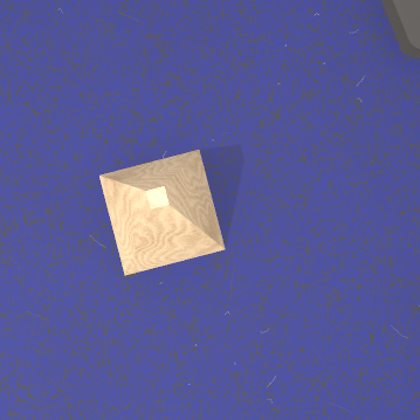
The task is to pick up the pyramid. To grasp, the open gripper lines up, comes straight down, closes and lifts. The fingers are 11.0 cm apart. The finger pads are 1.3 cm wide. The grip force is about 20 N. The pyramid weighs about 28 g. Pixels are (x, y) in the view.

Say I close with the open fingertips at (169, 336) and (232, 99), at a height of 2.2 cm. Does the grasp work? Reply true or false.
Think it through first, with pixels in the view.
Way in: clear.
The fingers overlap it by 1.1 cm from their tips.
They meet a corner or a slope.
That's too steep for friction to hold.
Answer: false
